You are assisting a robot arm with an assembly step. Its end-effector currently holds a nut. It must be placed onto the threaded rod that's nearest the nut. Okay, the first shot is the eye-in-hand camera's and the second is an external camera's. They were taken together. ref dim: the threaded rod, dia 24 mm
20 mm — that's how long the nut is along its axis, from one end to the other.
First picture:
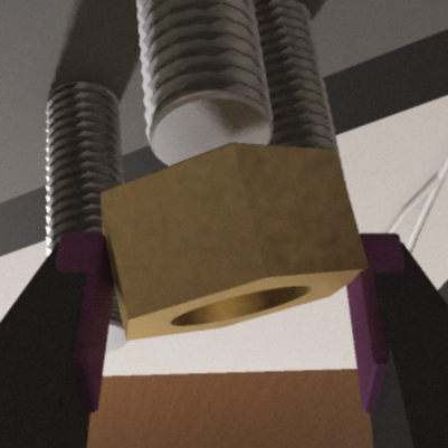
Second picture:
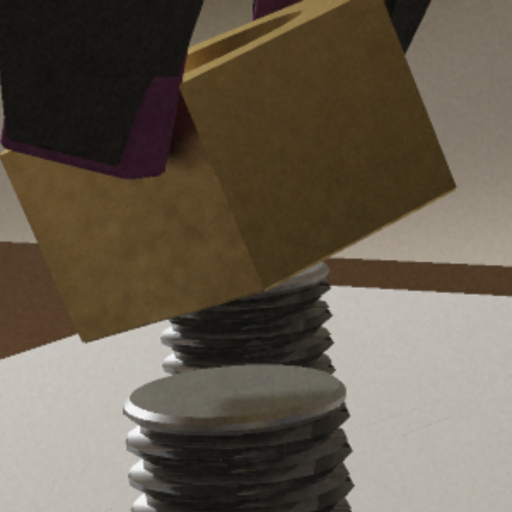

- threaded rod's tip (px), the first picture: [211, 138]
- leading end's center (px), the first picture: [212, 192]
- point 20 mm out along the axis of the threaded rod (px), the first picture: [223, 230]
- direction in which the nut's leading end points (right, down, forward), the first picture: [-0.23, -0.96, 0.16]
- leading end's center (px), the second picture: [265, 249]
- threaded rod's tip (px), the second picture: [233, 389]
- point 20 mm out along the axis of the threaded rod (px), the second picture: [220, 199]
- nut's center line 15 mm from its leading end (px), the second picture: [208, 113]
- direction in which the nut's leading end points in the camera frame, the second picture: [0.42, 0.88, 0.21]
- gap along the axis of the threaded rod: 0.0147 m
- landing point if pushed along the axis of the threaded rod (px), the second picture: [274, 388]
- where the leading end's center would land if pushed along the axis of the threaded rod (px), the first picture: [204, 125]
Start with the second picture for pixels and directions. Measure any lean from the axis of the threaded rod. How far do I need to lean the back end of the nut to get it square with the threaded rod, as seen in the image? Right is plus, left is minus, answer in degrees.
18.6°
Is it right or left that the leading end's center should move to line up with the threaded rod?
left
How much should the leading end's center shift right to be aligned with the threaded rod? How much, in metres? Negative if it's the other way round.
-0.0042
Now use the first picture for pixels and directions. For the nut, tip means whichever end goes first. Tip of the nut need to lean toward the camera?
No
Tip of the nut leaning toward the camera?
Yes
